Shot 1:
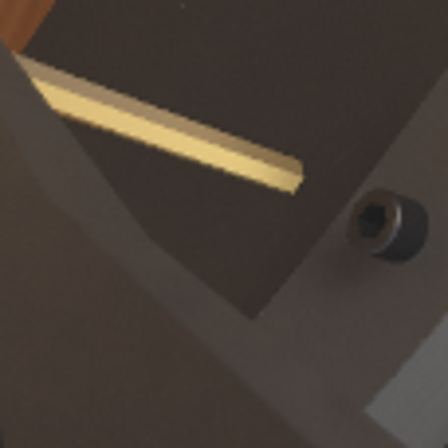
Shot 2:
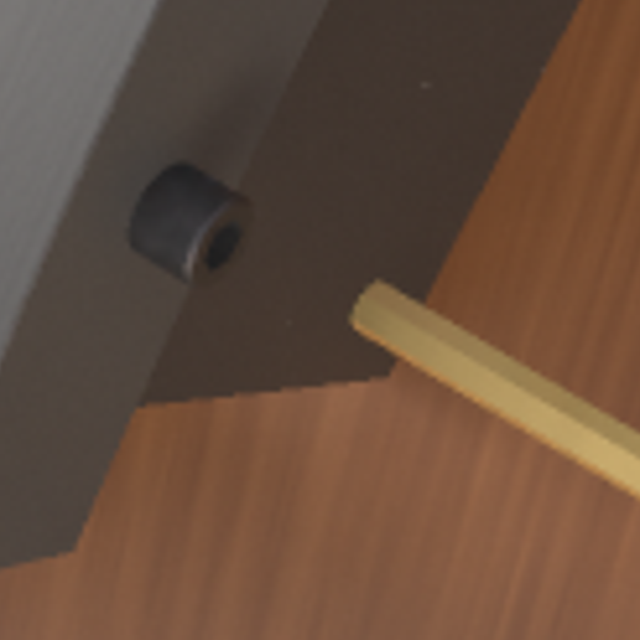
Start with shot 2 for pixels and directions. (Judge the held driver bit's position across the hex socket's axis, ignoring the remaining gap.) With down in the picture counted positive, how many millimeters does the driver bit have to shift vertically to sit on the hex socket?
2 mm

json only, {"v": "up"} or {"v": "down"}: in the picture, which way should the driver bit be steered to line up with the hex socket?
{"v": "down"}

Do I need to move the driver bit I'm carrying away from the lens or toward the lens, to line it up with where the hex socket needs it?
I need to move it toward the lens.

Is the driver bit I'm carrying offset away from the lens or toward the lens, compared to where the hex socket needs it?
It's offset away from the lens.
